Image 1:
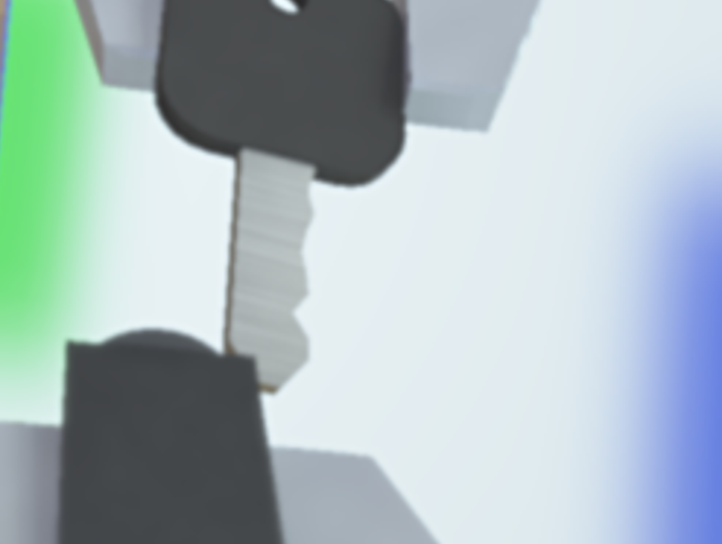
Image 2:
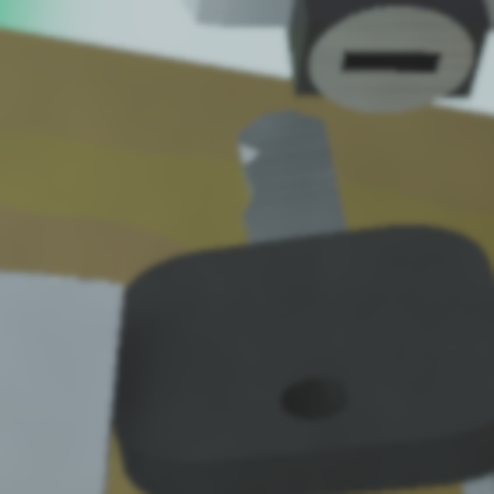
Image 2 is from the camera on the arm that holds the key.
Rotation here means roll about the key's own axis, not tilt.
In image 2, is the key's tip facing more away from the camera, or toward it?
away

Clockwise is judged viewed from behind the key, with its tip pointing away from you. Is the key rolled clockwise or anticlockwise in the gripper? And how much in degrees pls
15° anticlockwise

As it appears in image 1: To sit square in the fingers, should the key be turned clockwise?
no

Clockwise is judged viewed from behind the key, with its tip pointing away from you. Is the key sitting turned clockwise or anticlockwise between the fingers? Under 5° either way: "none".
anticlockwise

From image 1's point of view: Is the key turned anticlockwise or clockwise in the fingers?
clockwise
